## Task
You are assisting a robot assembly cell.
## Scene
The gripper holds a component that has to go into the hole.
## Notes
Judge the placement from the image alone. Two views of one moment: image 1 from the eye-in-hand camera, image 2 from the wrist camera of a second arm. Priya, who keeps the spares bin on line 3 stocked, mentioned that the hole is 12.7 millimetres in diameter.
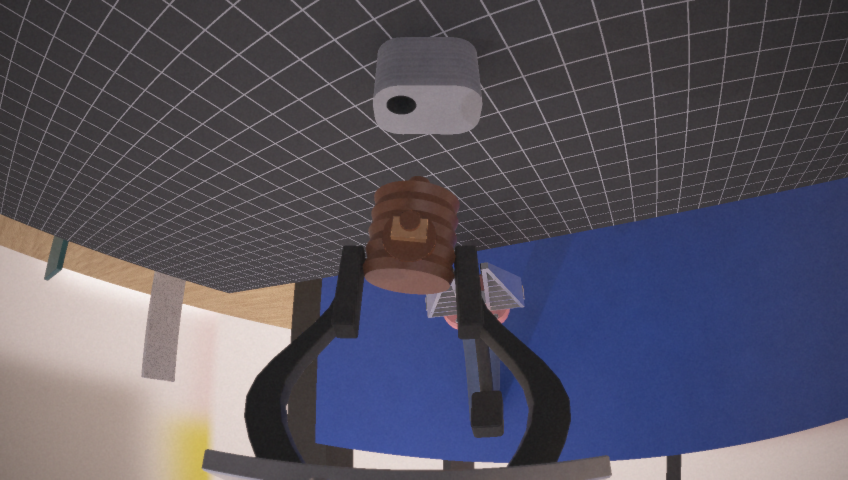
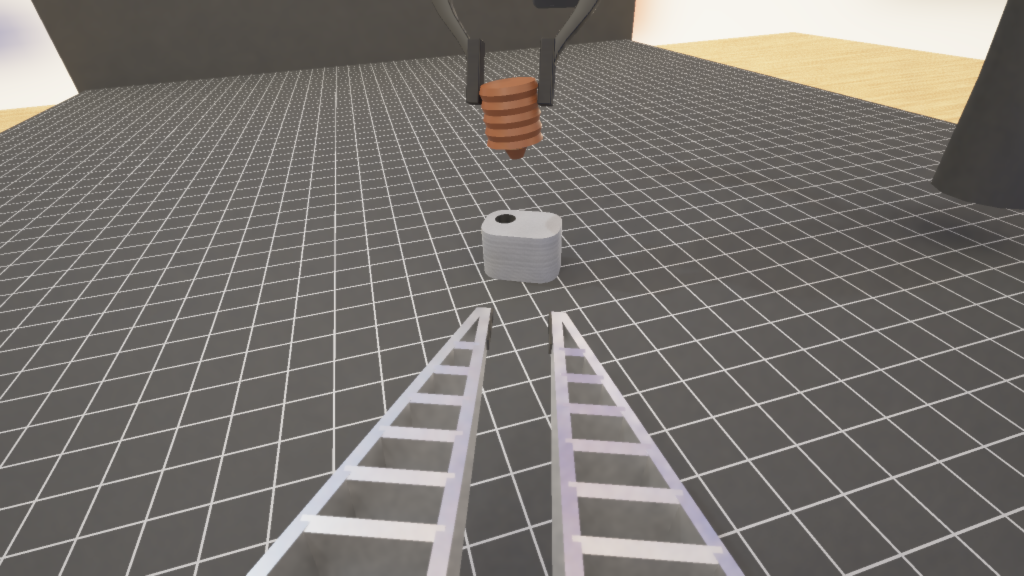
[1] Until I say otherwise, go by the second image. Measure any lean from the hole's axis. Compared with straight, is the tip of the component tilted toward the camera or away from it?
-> The tip is tilted 3° toward the camera.
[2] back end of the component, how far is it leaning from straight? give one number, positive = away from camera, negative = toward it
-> +3°
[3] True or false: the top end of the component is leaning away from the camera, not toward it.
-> True
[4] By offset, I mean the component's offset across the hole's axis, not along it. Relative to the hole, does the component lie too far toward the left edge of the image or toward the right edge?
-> It lies too far toward the right edge.
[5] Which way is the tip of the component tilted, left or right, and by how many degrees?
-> Right, 5 degrees
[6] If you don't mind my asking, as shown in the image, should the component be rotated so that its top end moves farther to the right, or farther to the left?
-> Its top end should move 5° farther to the right.
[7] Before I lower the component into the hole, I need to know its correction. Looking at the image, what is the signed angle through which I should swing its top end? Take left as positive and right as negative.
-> -5°
